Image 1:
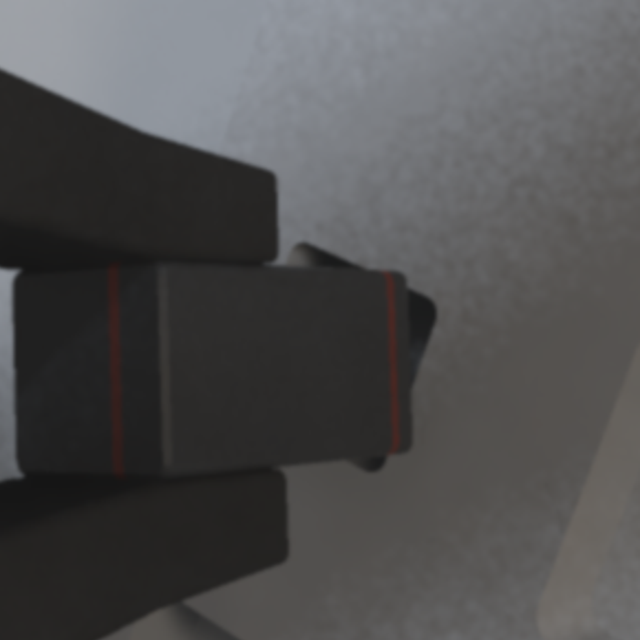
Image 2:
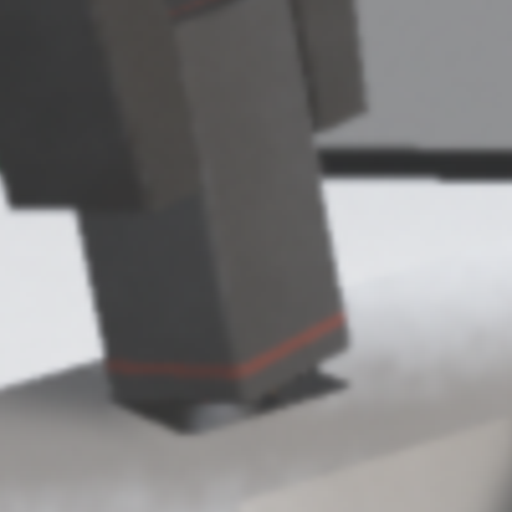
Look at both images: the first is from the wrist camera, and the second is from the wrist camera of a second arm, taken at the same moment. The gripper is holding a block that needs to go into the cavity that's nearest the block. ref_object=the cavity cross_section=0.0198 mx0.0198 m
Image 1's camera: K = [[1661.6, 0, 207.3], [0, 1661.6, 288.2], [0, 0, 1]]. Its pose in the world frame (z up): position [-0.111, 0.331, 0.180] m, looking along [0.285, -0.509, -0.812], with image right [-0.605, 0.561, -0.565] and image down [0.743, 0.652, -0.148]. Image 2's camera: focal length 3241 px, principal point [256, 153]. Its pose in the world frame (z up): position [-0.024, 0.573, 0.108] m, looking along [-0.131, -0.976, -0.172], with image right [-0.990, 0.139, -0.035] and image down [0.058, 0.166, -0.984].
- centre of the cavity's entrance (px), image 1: [336, 355]
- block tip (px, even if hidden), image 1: [337, 363]
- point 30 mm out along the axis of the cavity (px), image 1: [159, 354]
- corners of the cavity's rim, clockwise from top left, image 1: [294, 236], [442, 303], [379, 479], [238, 403]
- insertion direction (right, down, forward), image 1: [0.61, 0.03, 0.79]
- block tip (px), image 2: [232, 373]
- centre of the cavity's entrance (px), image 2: [228, 392]
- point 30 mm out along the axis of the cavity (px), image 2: [184, 108]
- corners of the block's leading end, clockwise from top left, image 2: [112, 398], [218, 342], [351, 348], [247, 406]
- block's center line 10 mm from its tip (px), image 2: [214, 279]
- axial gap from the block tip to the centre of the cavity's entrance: 2.5 mm
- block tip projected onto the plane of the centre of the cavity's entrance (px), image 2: [235, 396]
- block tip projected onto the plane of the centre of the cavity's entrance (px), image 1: [350, 363]
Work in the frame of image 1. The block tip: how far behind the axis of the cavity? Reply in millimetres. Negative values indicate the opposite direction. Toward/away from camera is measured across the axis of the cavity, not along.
-1.8
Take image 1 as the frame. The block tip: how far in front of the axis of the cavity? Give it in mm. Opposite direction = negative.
1.8
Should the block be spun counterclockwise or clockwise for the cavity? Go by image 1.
Clockwise
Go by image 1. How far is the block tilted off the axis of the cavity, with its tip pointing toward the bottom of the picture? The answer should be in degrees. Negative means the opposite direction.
-1
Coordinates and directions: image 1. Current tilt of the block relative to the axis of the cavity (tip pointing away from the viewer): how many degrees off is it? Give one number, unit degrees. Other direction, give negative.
-2
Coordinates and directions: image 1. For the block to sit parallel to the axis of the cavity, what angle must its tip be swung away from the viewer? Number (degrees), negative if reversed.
2
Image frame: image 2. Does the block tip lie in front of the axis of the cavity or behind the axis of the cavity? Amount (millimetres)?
1.9 mm in front
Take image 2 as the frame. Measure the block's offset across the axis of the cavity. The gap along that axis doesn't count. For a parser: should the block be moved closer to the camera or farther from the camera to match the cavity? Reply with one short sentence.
It should be moved farther from the camera.
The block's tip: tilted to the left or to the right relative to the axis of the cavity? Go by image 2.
right
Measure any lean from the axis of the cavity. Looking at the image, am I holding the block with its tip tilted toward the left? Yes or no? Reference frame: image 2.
No
